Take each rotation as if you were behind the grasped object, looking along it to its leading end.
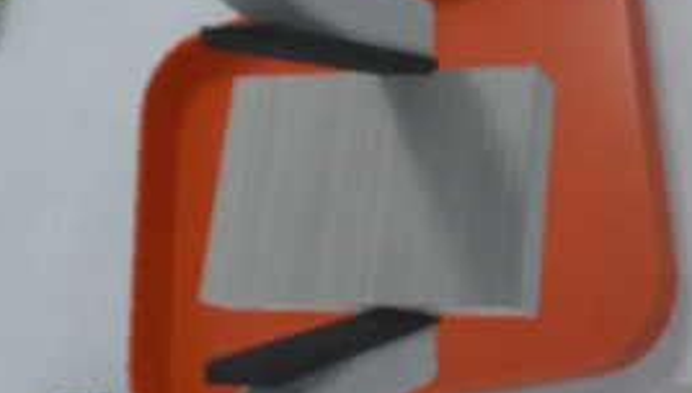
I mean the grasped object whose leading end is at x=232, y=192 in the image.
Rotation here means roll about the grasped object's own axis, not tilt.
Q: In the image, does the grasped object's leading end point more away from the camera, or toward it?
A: Away

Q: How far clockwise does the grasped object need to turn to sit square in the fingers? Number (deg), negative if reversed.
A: -16

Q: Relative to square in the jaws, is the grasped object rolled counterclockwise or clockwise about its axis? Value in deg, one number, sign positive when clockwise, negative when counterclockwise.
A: 16
